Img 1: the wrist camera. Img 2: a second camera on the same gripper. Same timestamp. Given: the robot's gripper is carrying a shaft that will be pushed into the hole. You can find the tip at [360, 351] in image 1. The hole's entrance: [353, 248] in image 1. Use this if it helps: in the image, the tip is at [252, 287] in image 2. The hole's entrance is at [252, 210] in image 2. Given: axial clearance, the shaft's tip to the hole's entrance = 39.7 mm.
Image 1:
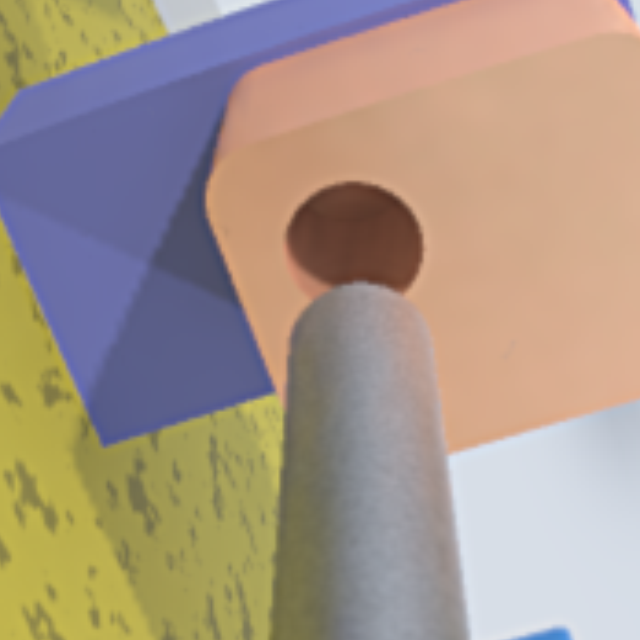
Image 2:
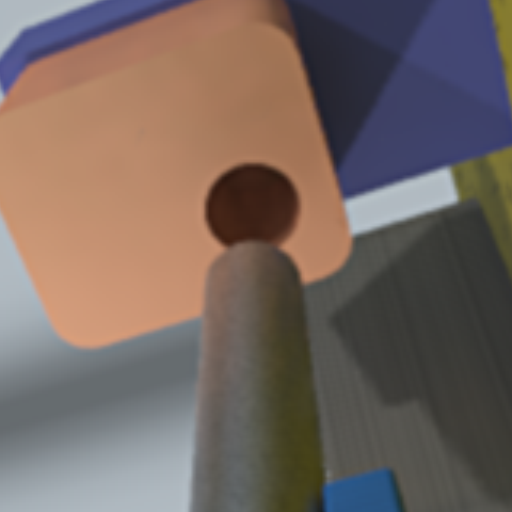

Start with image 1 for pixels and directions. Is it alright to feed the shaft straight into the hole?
Yes. It's lined up and straight, so slide it straight in.
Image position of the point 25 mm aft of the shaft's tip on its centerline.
[363, 440]
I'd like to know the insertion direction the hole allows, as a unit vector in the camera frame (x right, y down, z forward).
[0.06, -0.51, 0.86]
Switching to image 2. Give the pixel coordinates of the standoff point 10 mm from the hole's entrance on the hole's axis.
[253, 226]
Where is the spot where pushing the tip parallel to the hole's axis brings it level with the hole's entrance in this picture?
[250, 213]
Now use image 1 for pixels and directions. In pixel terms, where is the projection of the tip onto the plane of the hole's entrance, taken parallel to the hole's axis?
[356, 244]
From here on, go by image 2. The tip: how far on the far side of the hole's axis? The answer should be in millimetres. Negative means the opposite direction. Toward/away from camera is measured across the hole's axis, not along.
0.7
